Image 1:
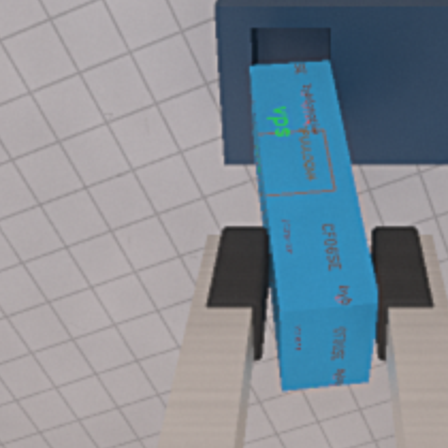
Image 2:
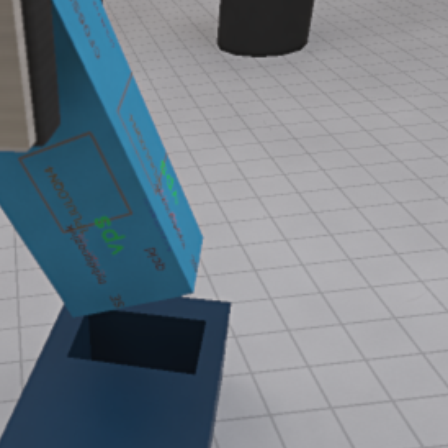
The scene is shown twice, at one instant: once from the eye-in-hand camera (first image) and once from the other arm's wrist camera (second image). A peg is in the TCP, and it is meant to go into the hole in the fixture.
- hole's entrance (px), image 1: [291, 86]
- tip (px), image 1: [290, 111]
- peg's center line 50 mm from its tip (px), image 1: [315, 275]
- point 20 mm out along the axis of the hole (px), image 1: [289, 114]
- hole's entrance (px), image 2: [137, 338]
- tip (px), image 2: [137, 277]
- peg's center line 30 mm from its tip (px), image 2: [77, 167]
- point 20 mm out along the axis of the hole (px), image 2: [137, 270]
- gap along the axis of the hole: 1.80 cm
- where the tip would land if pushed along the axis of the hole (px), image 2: [137, 338]
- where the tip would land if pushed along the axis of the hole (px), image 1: [292, 86]

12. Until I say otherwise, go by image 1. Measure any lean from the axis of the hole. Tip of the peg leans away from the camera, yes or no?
No

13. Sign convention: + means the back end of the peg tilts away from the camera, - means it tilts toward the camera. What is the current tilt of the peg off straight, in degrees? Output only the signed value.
+21

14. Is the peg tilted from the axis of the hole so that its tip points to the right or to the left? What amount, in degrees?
left, 9°

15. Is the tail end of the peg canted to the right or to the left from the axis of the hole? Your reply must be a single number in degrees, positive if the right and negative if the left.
9

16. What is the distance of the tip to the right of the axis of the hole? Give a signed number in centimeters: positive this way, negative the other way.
0.01

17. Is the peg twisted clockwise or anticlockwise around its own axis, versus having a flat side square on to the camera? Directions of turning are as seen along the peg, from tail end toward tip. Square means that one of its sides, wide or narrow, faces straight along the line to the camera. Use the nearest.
clockwise
